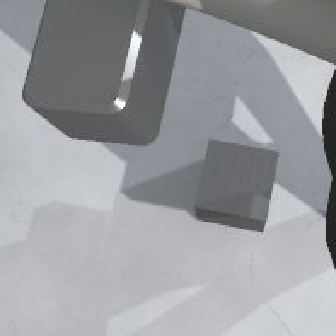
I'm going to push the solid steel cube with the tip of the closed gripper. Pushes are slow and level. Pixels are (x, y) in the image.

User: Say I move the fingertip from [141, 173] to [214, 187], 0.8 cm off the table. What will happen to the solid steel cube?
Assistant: It slides along with almost no turn.

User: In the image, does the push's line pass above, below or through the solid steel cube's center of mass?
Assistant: Through it

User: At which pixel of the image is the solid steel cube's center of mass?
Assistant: [236, 187]

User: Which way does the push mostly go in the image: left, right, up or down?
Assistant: right
